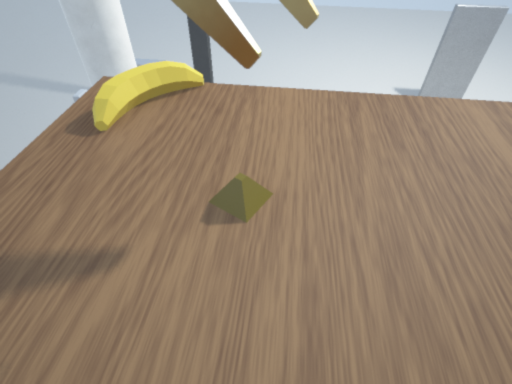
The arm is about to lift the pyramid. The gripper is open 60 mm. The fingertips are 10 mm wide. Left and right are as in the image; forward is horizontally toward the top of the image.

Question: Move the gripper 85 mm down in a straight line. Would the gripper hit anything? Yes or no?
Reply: Yes
